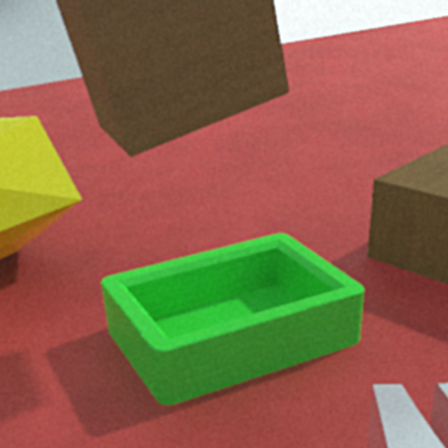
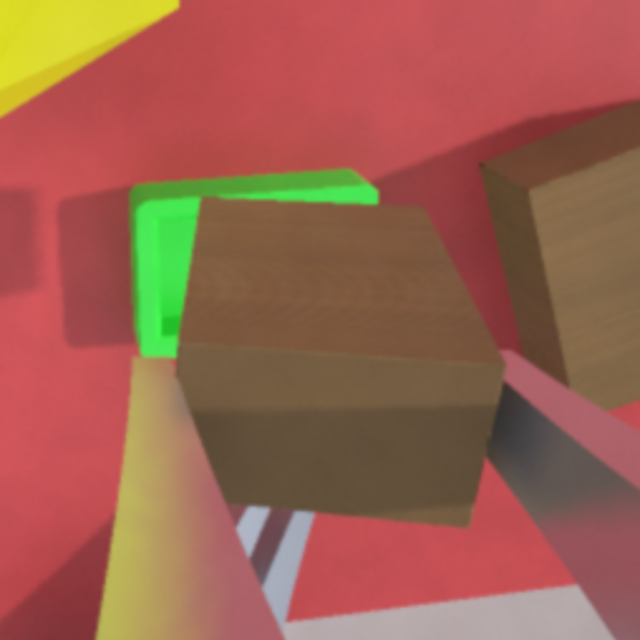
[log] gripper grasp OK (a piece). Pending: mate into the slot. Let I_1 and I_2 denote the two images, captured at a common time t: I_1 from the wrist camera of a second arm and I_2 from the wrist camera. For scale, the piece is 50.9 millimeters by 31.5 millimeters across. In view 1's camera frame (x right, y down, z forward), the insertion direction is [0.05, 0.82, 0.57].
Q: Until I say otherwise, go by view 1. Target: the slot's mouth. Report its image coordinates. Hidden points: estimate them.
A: (229, 283)

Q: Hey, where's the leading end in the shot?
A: (191, 111)

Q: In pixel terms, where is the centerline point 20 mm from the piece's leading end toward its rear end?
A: (173, 42)

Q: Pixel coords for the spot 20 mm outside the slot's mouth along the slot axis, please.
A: (226, 224)

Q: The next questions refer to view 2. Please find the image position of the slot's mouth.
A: (255, 276)

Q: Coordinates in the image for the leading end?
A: (302, 262)

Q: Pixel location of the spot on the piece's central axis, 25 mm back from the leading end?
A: (308, 304)

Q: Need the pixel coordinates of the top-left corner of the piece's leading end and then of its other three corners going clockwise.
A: (202, 197), (420, 207), (400, 326), (195, 312)

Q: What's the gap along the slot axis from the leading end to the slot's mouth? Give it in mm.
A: 48.3 mm

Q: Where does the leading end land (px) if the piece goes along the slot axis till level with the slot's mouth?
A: (258, 205)

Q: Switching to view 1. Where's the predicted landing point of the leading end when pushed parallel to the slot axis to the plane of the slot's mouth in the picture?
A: (201, 257)

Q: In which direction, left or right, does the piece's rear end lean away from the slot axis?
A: left

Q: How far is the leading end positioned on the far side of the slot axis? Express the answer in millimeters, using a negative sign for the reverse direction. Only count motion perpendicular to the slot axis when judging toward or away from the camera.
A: 20.2

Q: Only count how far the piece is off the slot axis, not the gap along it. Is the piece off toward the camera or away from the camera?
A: away from the camera

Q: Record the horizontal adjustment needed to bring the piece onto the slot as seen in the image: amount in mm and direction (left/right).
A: 8.7 mm right

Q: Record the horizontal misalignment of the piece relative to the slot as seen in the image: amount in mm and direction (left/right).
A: 8.7 mm left

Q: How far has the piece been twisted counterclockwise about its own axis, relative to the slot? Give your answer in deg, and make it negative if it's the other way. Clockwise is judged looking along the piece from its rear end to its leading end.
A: -3

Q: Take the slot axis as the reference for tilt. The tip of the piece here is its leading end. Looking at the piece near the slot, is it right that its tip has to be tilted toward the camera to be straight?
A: Yes

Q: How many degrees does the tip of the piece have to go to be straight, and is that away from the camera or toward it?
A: 6°, toward the camera

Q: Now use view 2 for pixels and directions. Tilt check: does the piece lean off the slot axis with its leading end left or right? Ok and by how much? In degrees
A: 12° right

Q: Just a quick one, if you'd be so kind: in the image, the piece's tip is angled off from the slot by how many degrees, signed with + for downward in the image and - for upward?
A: -2°
